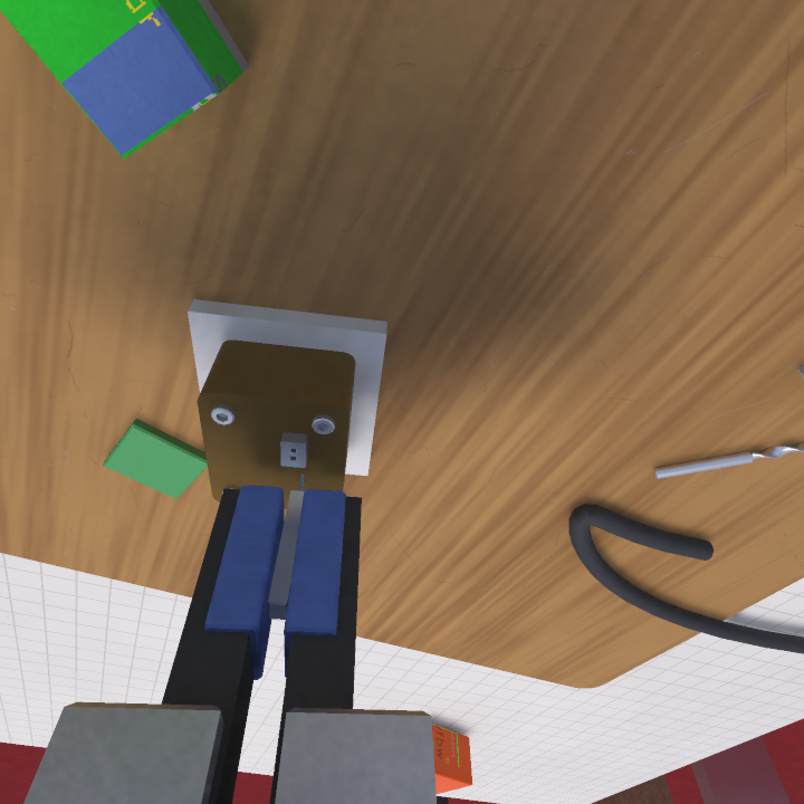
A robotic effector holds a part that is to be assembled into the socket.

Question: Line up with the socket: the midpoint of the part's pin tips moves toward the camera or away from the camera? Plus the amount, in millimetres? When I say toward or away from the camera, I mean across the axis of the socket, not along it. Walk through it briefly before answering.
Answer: Tip at x=302, y=478, socket at x=293, y=455
Gap along the axis ≈ 1.7 mm
Pushed straight in, it lands at x=303, y=473
Its miss has a component of 15.8 px away from the camera
Scale that way ≈ 2.87 px/mm
Offset = 15.8 / 2.87 = 5.5 mm
=> Toward, 5.5 mm

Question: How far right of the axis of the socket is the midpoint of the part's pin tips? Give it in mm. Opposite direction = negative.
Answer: 3.2
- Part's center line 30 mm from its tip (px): x=280, y=597
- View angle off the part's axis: 50°
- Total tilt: 0°
